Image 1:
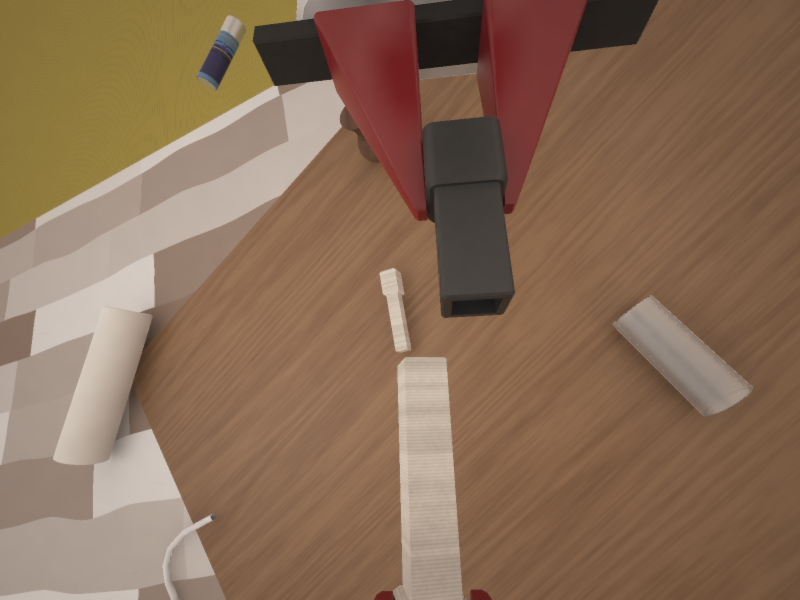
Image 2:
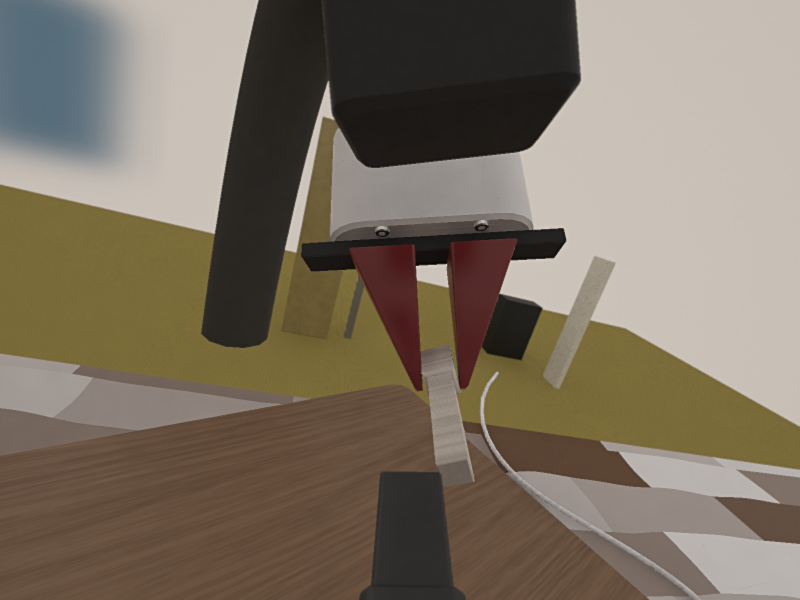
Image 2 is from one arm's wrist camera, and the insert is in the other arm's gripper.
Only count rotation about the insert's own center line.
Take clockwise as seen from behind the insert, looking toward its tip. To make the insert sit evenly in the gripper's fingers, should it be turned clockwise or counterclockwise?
Counterclockwise
